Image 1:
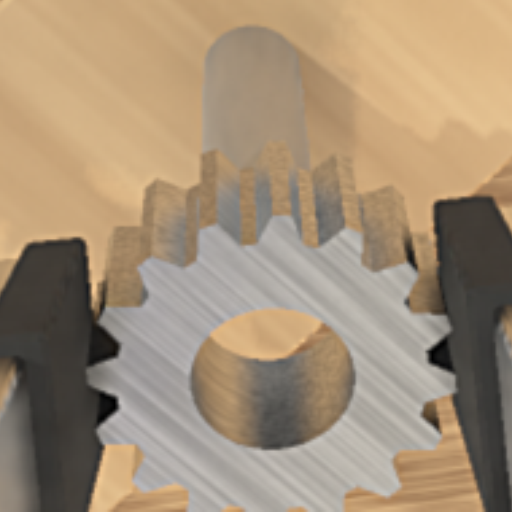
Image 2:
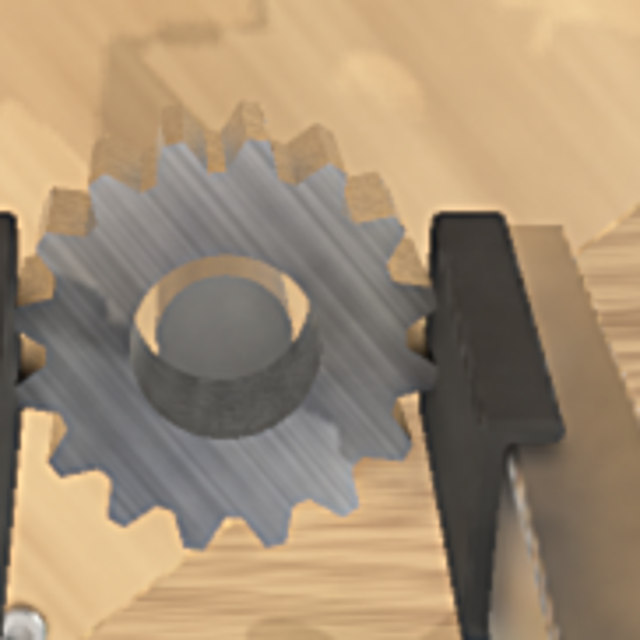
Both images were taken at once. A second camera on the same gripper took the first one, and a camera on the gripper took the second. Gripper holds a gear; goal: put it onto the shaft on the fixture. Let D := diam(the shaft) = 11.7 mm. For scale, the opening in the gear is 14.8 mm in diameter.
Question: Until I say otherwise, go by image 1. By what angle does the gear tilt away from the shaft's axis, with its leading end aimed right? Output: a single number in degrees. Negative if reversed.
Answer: 0
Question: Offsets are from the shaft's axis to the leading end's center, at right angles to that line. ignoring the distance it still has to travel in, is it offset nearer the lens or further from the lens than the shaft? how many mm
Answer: further from the lens, 4.2 mm
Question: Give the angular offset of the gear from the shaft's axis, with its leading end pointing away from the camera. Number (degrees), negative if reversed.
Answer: 0
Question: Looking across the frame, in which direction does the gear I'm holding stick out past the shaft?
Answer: To the right.
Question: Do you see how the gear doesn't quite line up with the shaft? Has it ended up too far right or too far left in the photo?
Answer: It's ended up too far right.
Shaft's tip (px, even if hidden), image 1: (259, 255)
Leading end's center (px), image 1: (268, 294)
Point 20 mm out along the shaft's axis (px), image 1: (265, 390)
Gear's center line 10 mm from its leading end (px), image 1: (271, 358)
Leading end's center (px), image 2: (220, 294)
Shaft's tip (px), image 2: (225, 342)
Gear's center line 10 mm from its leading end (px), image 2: (224, 334)
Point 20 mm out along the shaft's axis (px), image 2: (233, 432)
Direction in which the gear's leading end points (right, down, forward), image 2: [0.00, -0.14, 0.99]
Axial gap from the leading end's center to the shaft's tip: 0.3 mm
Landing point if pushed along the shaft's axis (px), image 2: (220, 293)
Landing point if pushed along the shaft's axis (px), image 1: (268, 292)
